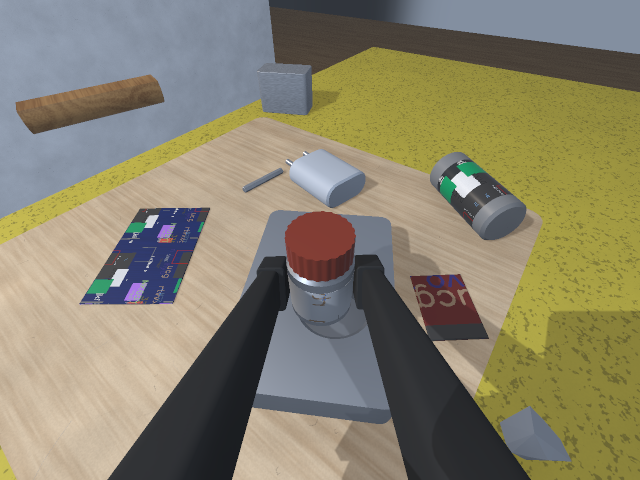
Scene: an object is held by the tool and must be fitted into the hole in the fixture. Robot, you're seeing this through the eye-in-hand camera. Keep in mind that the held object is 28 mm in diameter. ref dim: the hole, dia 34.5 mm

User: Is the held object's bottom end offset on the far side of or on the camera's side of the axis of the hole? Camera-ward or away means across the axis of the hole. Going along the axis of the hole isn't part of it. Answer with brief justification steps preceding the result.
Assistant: Lower end at (321, 301), hole at (334, 303)
Gap along the axis ≈ 5.1 mm
Pushed straight in, it lands at (321, 307)
Its miss has a component of 4.8 px towards the camera
Scale that way ≈ 1.75 px/mm
Offset = 4.8 / 1.75 = 2.7 mm
=> Camera's side
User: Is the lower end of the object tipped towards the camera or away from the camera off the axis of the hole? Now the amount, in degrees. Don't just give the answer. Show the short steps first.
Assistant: If it were straight, the object would be seen about 33° from end-on
It's seen about 33° from end-on
Its rear end leans 33 - 33 = 0°
=> 0°
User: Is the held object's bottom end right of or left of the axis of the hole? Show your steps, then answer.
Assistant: Lower end at (321, 301), hole at (334, 303)
Gap along the axis ≈ 5.1 mm
Pushed straight in, it lands at (321, 307)
Its miss has a component of 13.0 px left
Scale that way ≈ 2.03 px/mm
Offset = 13.0 / 2.03 = 6.4 mm
=> Left
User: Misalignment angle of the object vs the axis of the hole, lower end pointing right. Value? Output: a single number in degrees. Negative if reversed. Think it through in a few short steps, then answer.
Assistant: Lower end at (321, 301)
30 mm back along its center line: (320, 260)
If it were straight, that would be at (320, 260)
The difference has a component of 0.1 px right
At about 2.44 px/mm, that's 0.1 / 2.44 = 0.0 mm
Its rear end leans asin(0.0 / 30) = 0° that way
=> 0
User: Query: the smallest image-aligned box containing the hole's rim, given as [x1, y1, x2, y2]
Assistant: [299, 275, 369, 335]
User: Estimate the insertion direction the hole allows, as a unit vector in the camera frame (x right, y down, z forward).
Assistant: [0.02, 0.70, 0.71]
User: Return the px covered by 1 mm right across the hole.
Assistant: 2.0
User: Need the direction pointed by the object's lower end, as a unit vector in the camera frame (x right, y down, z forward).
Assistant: [0.01, 0.70, 0.71]
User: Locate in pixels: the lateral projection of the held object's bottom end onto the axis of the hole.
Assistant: (334, 297)
